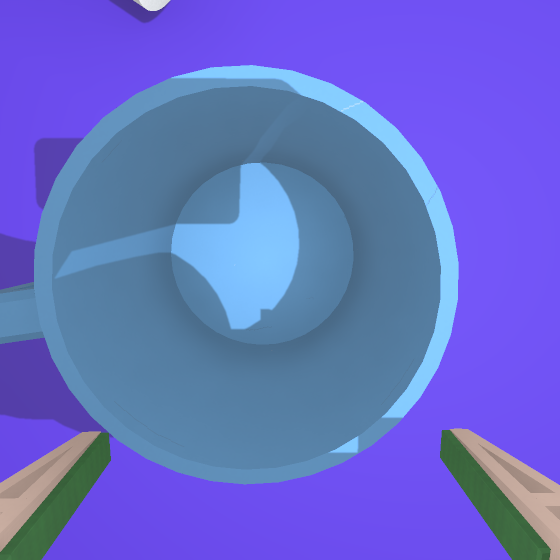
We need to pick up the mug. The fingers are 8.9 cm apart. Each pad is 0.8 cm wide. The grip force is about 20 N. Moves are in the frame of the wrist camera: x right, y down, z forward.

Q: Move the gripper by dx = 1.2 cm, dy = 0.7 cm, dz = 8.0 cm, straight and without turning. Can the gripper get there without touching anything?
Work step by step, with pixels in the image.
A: Path of the gripper's tip: (276, 444) to (303, 383)
Height above the table: 6.5 cm to -1.3 cm
After 6.9 cm, a finger hits the table at (202, 382).
Answer: No.
